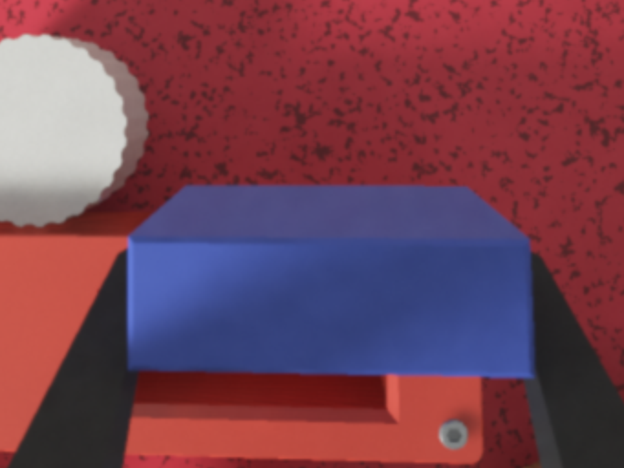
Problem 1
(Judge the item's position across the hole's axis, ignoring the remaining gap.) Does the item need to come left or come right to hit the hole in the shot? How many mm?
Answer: Left, 15.5 mm

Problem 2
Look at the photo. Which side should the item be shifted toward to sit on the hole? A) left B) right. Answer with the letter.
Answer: A

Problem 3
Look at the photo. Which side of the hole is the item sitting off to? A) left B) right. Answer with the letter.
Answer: B

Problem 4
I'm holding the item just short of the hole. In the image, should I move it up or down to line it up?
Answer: down
